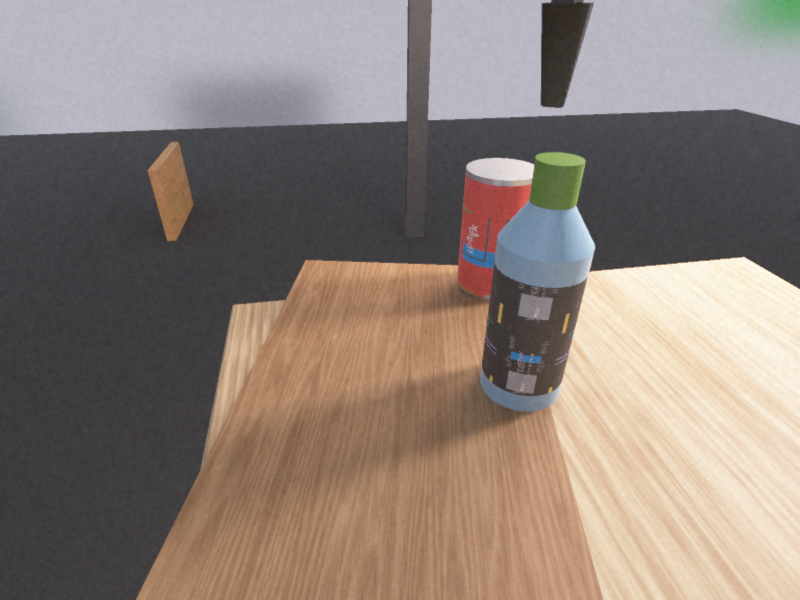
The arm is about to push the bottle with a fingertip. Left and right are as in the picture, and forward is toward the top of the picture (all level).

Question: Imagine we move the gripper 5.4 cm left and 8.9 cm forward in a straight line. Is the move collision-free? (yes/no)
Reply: yes
